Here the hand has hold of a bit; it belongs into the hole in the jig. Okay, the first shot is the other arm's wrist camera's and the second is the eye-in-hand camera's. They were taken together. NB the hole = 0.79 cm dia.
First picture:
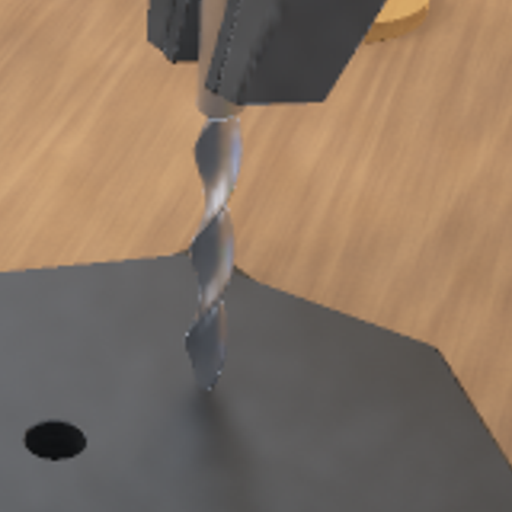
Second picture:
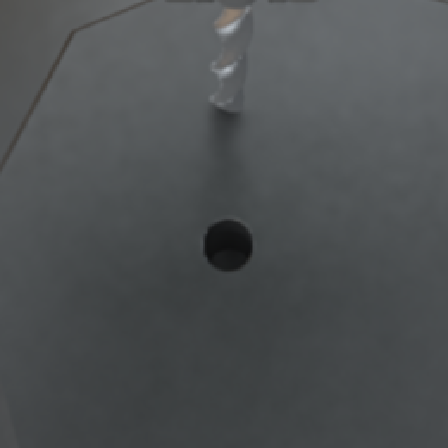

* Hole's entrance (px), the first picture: (55, 439)
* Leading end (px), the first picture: (204, 376)
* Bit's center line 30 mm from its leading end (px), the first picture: (215, 186)
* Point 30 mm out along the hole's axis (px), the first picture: (62, 237)
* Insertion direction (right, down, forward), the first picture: [0.01, 0.73, 0.69]
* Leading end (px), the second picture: (226, 103)
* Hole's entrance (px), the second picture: (228, 244)
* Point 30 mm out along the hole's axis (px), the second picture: (224, 178)
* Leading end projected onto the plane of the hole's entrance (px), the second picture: (226, 107)
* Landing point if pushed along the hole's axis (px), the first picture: (203, 385)
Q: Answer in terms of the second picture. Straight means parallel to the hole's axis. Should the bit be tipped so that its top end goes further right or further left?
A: left
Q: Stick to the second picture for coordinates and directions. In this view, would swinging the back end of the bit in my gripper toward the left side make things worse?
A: No
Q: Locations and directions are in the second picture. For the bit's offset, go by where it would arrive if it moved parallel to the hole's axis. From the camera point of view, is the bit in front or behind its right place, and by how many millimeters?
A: Behind, 23 mm
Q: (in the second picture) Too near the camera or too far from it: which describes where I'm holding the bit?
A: Too far from it.
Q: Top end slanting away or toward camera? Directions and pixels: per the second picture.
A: toward
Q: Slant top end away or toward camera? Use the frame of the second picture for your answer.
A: away
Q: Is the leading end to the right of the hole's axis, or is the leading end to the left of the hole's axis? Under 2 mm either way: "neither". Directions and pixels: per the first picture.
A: Right
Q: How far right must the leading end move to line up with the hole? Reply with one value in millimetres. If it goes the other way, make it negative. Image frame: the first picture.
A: -19
